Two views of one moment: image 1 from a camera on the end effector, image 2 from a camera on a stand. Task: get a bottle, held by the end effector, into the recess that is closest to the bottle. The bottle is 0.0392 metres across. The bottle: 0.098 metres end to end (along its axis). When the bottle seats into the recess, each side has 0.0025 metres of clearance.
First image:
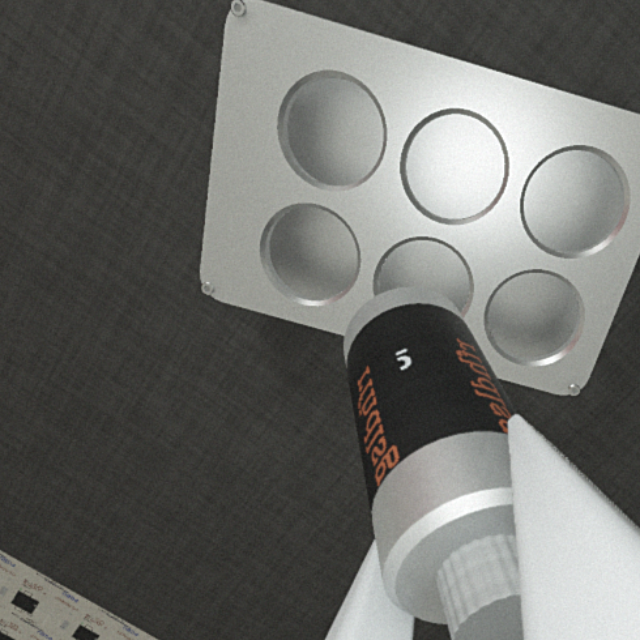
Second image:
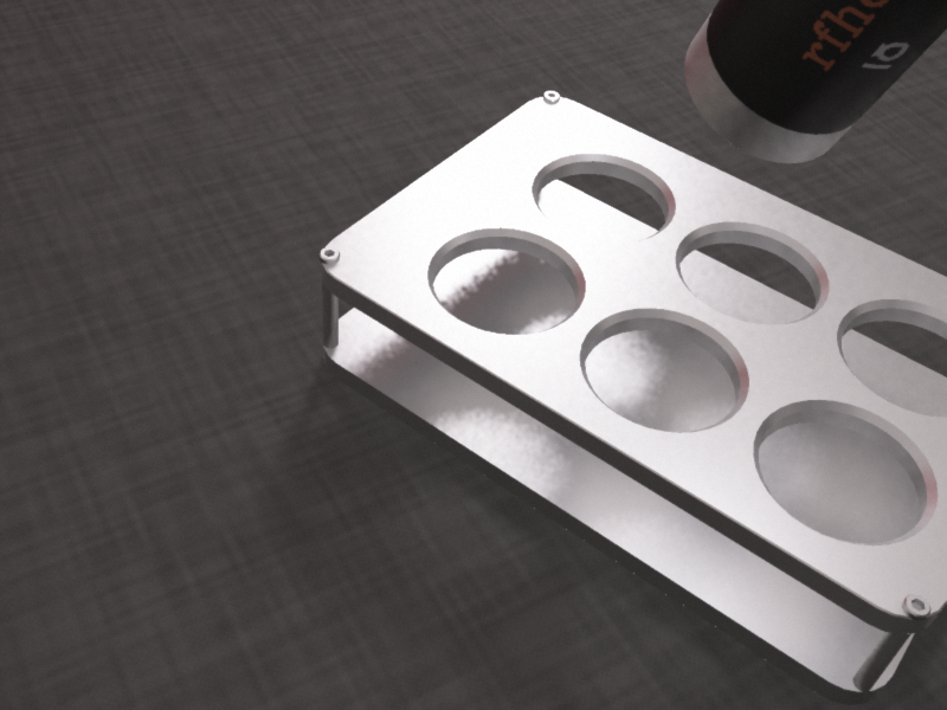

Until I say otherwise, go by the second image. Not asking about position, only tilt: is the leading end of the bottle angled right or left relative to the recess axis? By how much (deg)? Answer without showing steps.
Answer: Left, 17 degrees
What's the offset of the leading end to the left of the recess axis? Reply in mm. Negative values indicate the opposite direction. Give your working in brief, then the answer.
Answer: Leading end at [760, 95], recess at [664, 367]
Gap along the axis ≈ 88.0 mm
Pushed straight in, it lands at [676, 362]
Its miss has a component of 10.2 px right
Scale that way ≈ 3.59 px/mm
Offset = 10.2 / 3.59 = 2.8 mm
=> -2.8
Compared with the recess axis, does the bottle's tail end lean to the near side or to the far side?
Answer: Near side
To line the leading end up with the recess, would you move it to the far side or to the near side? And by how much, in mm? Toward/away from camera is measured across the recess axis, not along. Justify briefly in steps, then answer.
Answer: The second image: leading end at [760, 95], recess at [664, 367]
The first image: leading end at [405, 340], recess at [423, 288]
Let g be the gap along the axis, d the offset away from the second image's camera, and s the offset to the right in the second image
s ≈ 2.8 mm
In the second image it looks 65.0 mm out along the axis: 0.71 g + 0.7 d = 65.0
In the first image it looks 17.4 mm out along the axis: 0.24 g - 0.87 d - 0.42 s = 17.4
Solving: g = 88.5 mm, d = 3.1 mm
=> Near side, 3.1 mm
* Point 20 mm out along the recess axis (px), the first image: [418, 298]
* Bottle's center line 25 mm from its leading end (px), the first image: [421, 385]
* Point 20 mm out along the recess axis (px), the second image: [679, 316]
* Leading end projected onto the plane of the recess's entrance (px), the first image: [428, 281]
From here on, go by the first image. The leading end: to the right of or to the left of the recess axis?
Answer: Right
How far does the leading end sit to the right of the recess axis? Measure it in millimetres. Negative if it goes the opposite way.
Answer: +2.7
